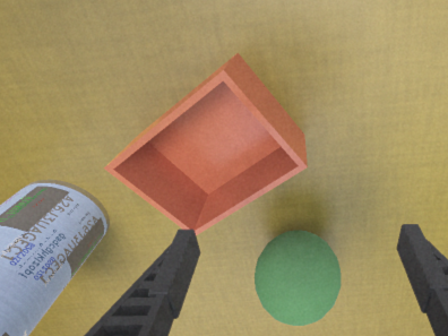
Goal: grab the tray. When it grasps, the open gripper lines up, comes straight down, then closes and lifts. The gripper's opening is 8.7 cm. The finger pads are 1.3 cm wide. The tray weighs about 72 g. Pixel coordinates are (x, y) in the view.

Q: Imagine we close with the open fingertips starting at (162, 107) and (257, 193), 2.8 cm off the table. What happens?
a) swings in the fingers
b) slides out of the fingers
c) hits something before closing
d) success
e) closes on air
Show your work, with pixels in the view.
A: Way in: clear.
The fingers overlap it by 1.7 cm from their tips.
Width at the pads: 7.5 cm
Once gripped, the pads press on it head-on.
Weight: about 72 g
Center of mass: (216, 146), 0.2 cm horizontally from the middle of where it's gripped
The pads can hold that.
Answer: d
